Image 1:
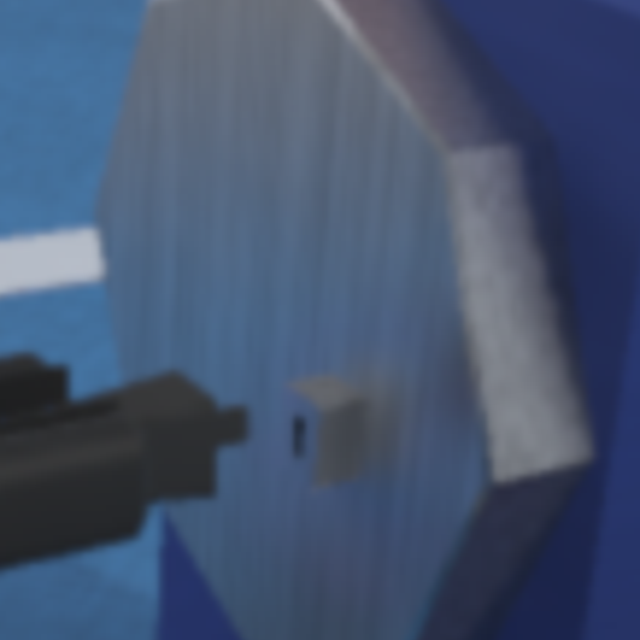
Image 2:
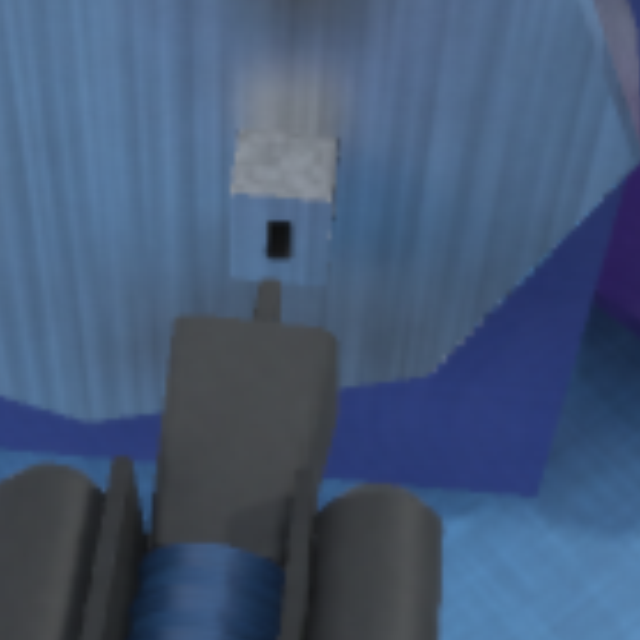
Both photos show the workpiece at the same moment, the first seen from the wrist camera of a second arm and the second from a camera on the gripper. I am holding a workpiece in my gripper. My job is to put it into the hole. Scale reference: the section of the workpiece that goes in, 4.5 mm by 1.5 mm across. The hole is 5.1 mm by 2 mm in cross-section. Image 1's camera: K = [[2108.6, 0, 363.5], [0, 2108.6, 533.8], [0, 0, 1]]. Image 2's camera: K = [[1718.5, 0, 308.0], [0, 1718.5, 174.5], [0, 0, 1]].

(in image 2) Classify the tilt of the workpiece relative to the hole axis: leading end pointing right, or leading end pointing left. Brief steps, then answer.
Leading end at (271, 294)
20 mm back along its center line: (226, 543)
If it were straight, that would be at (242, 541)
The difference has a component of 16.2 px left
At about 15.22 px/mm, that's 16.2 / 15.22 = 1.1 mm
Its back end leans asin(1.1 / 20) = 3° that way, so its leading end points right
Answer: Right
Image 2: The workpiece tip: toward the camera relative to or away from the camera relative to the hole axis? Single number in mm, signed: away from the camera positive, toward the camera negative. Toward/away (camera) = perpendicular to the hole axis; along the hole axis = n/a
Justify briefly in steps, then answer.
Image 2: leading end at (271, 294), hole at (279, 241)
Image 1: leading end at (245, 422), hole at (298, 436)
Let g be the gap along the axis, d the offset away from image 2's camera, and s the offset to the right in image 2
s ≈ -0.1 mm
In image 2 it looks 4.0 mm out along the axis: 0.79 g + 0.61 d = 4.0
In image 1 it looks -2.7 mm across the axis (down is positive): 0.84 d + 0.54 s = -2.7
Solving: g = 7.5 mm, d = -3.2 mm
Answer: -3.2
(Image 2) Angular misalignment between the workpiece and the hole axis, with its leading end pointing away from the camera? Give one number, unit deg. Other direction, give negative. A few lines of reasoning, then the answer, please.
Leading end at (271, 294)
20 mm back along its center line: (226, 543)
If it were straight, that would be at (242, 541)
The difference has a component of 4.1 px away from the camera
At about 7.19 px/mm, that's 4.1 / 7.19 = 0.6 mm
Its back end leans asin(0.6 / 20) = 2° that way, so its leading end points toward the camera
Answer: -2
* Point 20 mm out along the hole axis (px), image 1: (146, 468)
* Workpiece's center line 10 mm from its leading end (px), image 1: (165, 438)
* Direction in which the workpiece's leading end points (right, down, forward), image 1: [0.86, -0.20, 0.47]
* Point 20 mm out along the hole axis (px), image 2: (253, 467)
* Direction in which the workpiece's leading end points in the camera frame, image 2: [0.14, -0.77, 0.62]
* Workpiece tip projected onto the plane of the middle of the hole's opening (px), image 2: (280, 215)
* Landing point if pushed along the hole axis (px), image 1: (300, 411)
